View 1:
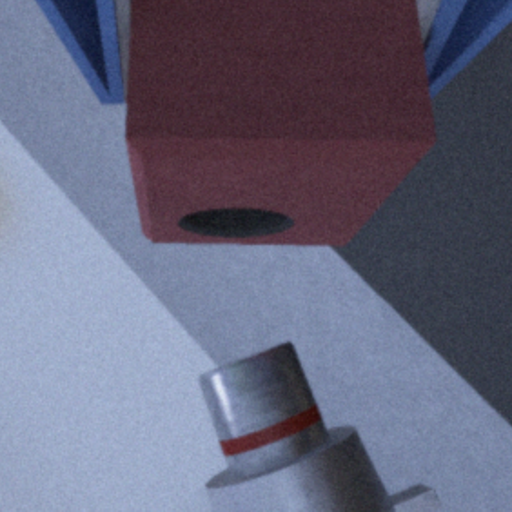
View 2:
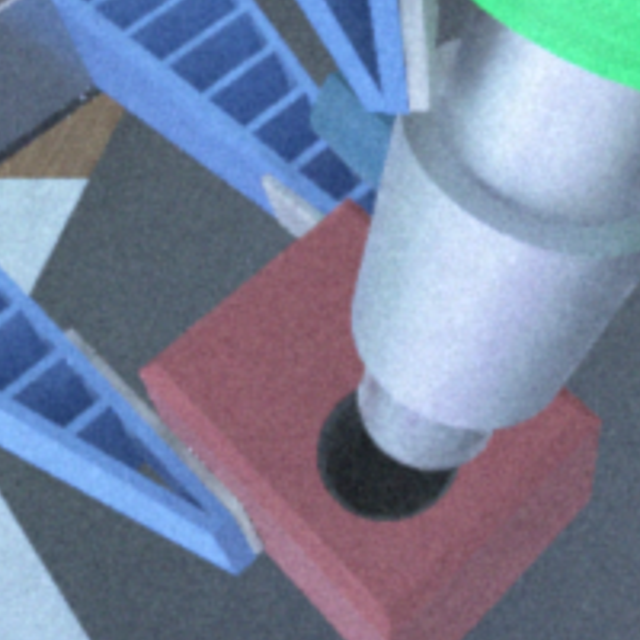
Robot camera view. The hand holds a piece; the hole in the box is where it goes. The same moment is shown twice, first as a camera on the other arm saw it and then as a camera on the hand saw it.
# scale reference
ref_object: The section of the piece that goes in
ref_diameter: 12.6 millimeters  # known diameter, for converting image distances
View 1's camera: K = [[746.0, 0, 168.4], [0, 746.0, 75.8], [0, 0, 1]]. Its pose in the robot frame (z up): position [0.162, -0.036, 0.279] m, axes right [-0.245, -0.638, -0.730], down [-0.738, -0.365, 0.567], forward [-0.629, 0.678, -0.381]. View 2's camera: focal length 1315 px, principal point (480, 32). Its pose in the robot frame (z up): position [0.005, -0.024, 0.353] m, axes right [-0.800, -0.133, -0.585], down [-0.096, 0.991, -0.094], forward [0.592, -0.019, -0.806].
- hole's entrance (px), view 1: (235, 223)
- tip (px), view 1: (244, 358)
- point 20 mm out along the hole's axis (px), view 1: (238, 394)
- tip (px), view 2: (425, 409)
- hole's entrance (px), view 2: (389, 448)
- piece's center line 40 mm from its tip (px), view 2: (571, 89)
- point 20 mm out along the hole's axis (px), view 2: (374, 360)
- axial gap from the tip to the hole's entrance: 16 mm
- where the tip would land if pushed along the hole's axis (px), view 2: (432, 474)
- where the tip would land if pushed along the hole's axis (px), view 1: (241, 233)
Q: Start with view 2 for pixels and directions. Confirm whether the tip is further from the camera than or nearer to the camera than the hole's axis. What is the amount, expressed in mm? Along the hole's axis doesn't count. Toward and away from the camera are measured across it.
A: nearer, 3 mm
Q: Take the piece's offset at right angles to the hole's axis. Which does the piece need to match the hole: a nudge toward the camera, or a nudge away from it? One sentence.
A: It needs a nudge away from the camera.
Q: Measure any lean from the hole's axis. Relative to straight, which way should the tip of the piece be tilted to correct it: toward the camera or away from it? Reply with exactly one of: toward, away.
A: away
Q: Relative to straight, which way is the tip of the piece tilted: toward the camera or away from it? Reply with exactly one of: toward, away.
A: toward
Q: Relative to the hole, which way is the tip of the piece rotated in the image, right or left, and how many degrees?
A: Left, 19 degrees
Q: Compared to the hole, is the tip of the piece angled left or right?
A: Left.
